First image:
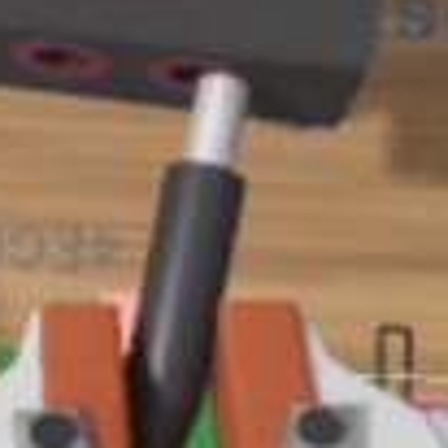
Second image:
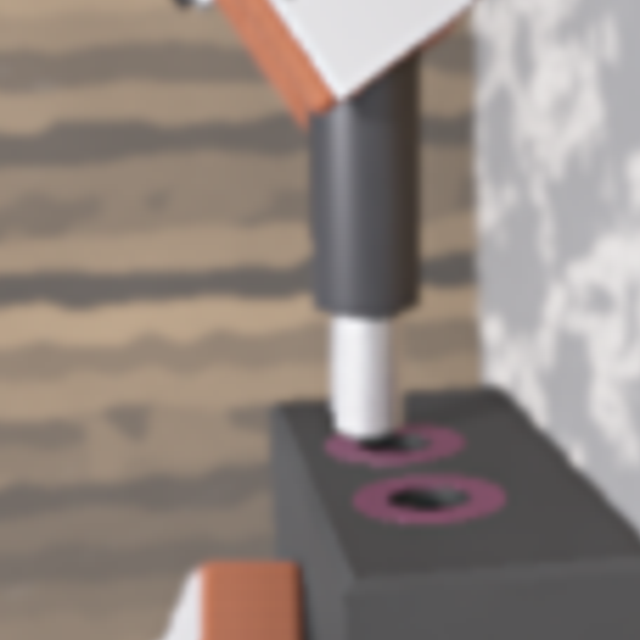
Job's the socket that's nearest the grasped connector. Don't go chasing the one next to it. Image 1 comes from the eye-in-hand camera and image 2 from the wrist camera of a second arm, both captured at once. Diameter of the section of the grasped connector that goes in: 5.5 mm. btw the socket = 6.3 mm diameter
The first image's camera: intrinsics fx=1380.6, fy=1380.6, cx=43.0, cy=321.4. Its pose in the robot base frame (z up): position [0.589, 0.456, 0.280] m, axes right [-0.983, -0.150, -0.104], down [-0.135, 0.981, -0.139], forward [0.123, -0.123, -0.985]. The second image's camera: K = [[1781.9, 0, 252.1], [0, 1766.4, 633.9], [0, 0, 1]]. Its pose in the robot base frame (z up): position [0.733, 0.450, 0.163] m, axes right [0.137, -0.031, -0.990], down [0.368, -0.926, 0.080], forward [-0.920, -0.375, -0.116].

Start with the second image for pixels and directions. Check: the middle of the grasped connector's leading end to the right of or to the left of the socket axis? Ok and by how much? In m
0.0021 m left
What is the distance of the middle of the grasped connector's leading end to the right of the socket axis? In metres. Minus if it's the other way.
-0.0021
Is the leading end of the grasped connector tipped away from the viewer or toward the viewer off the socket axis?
away
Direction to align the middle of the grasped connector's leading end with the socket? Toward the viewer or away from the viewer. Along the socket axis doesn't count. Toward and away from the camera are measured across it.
toward
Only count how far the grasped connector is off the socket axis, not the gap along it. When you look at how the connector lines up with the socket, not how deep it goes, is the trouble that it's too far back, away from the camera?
Yes
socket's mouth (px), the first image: (196, 76)
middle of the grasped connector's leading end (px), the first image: (225, 77)
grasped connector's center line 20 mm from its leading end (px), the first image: (189, 256)
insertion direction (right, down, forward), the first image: [0.15, -0.98, 0.14]
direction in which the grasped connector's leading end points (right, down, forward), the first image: [0.21, -0.97, 0.13]
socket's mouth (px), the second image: (395, 443)
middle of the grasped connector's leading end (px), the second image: (368, 432)
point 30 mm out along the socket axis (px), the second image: (386, 62)
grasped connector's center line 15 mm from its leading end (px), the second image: (366, 254)
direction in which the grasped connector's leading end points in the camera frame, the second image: [0.04, 0.90, 0.43]
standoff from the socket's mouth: 0.0003 m
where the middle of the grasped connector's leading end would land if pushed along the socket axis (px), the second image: (369, 435)
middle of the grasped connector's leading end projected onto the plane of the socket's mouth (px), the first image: (226, 75)
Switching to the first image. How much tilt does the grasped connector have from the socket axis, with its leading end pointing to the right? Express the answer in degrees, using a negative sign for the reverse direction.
3.3
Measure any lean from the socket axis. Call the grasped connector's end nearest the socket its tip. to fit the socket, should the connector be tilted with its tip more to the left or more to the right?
left
